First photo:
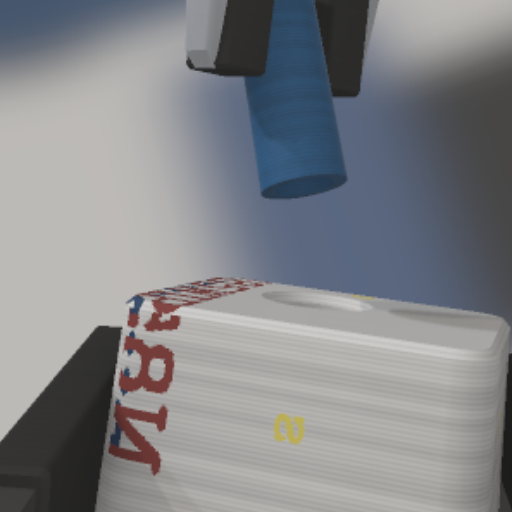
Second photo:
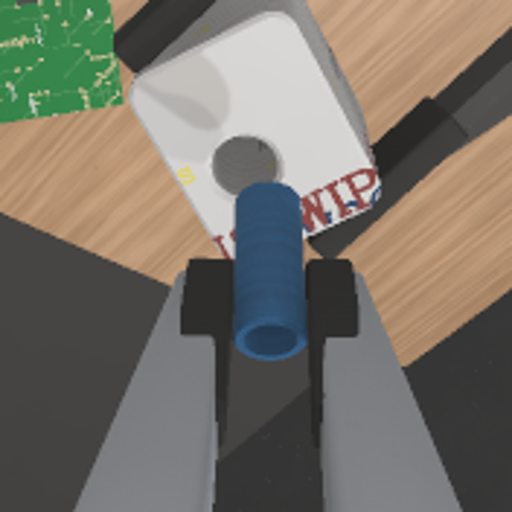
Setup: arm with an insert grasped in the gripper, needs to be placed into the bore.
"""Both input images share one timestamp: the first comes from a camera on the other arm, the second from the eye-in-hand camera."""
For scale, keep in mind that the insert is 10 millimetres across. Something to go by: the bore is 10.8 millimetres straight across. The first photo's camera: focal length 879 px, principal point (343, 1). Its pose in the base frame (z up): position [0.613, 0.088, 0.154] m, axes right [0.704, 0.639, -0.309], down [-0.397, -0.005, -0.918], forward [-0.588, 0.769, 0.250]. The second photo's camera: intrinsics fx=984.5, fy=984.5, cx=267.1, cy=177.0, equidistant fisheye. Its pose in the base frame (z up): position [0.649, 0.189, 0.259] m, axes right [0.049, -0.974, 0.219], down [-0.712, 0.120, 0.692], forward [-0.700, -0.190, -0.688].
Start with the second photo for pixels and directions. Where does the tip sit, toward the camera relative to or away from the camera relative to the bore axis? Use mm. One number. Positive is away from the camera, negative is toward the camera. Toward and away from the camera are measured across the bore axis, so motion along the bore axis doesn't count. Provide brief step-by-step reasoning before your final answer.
The second photo: tip at (268, 204), bore at (244, 168)
The first photo: tip at (304, 187), bore at (317, 300)
Let g be the gap along the axis, d the offset away from the second photo's camera, and s the offset to the right in the second photo
s ≈ 3.9 mm
In the second photo it looks 5.1 mm out along the axis: 0.4 g + 0.91 d - 0.03 s = 5.1
In the first photo it looks 12.0 mm out along the axis: 0.99 g + 0.09 d - 0.09 s = 12.0
Solving: g = 12.5 mm, d = 0.3 mm
Final answer: 0.3
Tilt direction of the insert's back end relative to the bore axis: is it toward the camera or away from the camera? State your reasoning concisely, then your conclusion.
If it were straight, the insert would be seen about 26° from end-on
It's seen about 47° from end-on
Its back end leans 47 - 26 = 21° away from the camera, so its tip points toward the camera
Final answer: Away
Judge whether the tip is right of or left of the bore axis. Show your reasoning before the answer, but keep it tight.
Tip at (268, 204), bore at (244, 168)
Gap along the axis ≈ 12.4 mm
Pushed straight in, it lands at (268, 171)
Its miss has a component of 24.1 px right
Scale that way ≈ 6.23 px/mm
Offset = 24.1 / 6.23 = 3.9 mm
Final answer: Right
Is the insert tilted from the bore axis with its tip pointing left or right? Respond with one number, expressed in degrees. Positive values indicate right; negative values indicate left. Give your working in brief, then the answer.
Tip at (268, 204)
20 mm back along its center line: (270, 312)
If it were straight, that would be at (267, 271)
The difference has a component of 4.8 px right
At about 7.5 px/mm, that's 4.8 / 7.5 = 0.6 mm
Its back end leans asin(0.6 / 20) = 2° that way, so its tip points left
Final answer: -2
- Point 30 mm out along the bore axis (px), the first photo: (345, 40)
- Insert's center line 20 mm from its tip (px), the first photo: (277, 27)
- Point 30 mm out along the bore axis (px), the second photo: (238, 259)
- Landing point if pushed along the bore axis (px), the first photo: (291, 301)
